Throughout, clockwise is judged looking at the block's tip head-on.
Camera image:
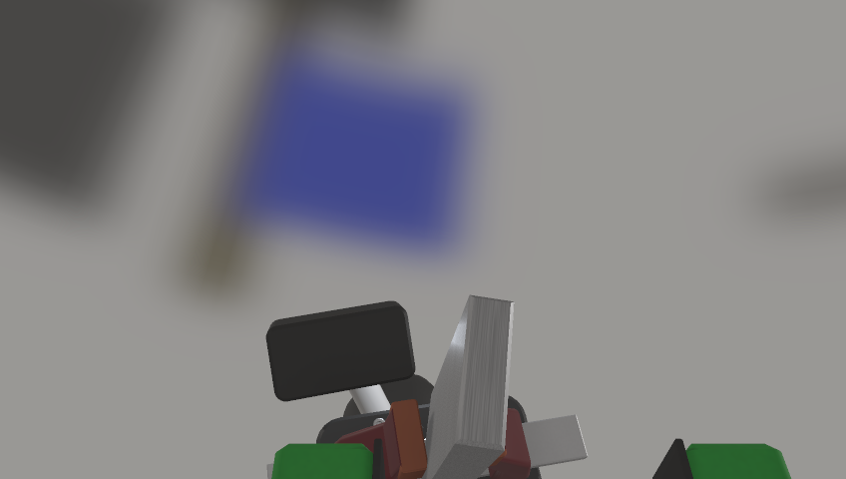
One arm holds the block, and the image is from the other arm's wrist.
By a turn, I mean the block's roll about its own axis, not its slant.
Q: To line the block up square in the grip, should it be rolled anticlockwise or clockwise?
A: anticlockwise
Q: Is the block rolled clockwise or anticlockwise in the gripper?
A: clockwise
